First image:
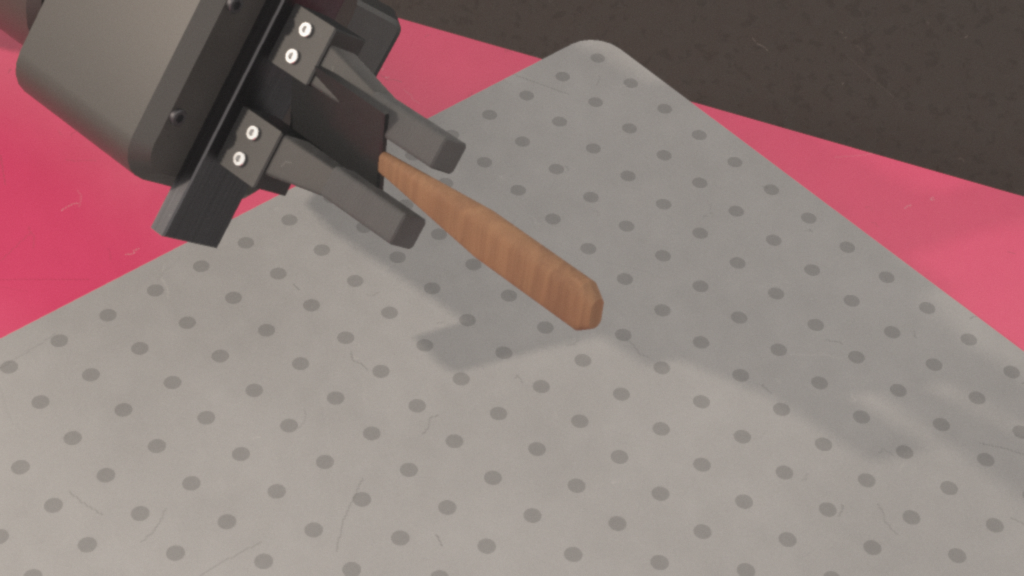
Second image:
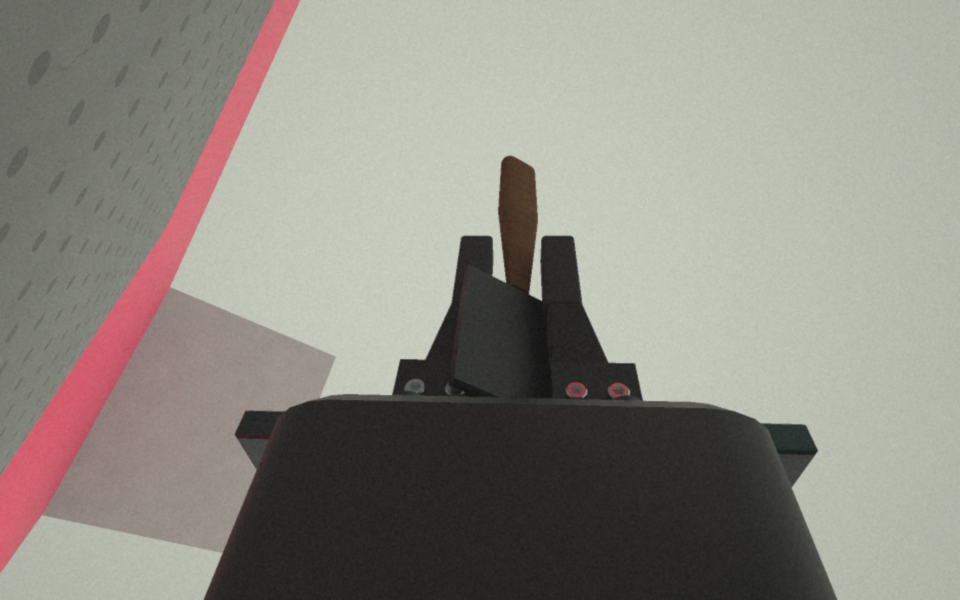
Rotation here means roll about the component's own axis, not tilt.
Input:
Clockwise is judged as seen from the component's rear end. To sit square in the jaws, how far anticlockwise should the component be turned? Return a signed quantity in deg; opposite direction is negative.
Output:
+31
